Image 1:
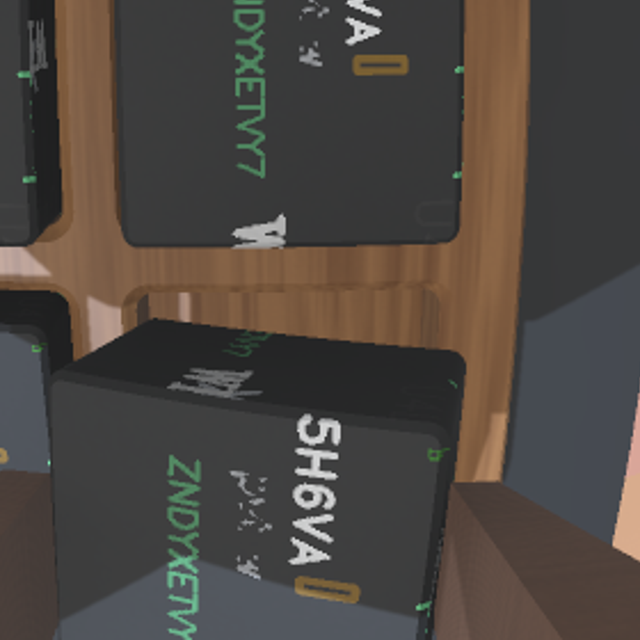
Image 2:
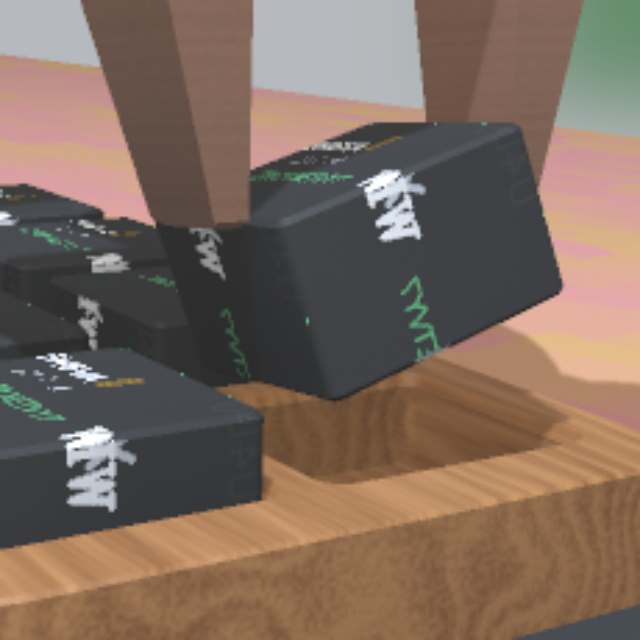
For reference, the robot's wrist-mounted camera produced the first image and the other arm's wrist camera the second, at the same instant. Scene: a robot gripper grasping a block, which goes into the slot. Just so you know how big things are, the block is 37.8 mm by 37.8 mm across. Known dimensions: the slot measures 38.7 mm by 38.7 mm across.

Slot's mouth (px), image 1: (289,433)
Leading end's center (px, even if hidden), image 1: (291,484)
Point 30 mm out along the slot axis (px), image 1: (298,571)
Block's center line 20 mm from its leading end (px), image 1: (238,565)
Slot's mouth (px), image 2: (377,421)
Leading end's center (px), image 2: (380,331)
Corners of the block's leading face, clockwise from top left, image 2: (206,368), (415,273), (562,293), (337,402)
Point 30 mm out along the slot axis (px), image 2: (384,205)
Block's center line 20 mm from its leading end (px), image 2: (338,192)
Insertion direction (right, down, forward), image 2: [-0.04, 0.98, 0.18]
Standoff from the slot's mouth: 12.7 mm
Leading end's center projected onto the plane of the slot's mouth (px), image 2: (377,422)
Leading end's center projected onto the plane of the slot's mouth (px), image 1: (288,433)
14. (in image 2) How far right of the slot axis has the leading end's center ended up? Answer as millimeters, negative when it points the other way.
-0.1
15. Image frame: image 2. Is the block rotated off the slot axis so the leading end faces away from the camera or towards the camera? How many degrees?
Away, 4°
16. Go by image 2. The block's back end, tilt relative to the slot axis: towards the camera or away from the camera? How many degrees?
Towards, 4°
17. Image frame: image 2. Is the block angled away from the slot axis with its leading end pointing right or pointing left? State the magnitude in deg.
Right, 18°
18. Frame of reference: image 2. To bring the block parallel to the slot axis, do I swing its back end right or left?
Right
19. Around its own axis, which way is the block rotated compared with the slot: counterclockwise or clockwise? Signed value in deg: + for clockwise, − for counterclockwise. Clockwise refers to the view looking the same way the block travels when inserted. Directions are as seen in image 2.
2
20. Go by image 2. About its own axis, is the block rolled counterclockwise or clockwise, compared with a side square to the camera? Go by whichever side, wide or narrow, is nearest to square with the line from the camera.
Counterclockwise
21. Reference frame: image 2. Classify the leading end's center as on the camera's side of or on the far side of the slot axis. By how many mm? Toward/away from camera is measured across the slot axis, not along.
Camera's side, 0.1 mm
